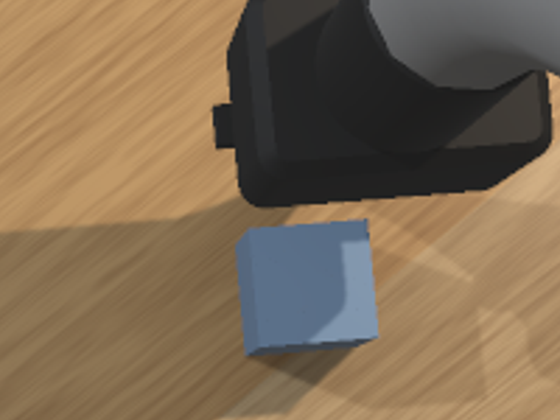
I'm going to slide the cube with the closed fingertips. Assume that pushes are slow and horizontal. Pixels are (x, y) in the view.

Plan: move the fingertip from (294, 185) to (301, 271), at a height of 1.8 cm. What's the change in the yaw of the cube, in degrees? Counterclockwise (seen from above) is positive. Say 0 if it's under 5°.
0

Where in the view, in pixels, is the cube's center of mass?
(304, 289)

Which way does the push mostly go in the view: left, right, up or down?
down
